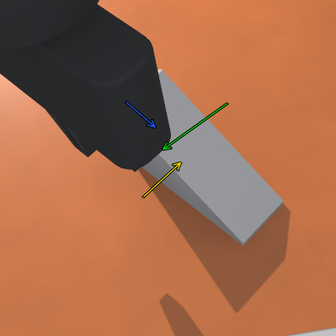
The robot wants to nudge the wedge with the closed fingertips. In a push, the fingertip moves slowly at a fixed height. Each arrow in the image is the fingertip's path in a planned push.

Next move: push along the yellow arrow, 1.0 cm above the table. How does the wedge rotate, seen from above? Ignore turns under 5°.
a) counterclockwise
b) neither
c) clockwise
b
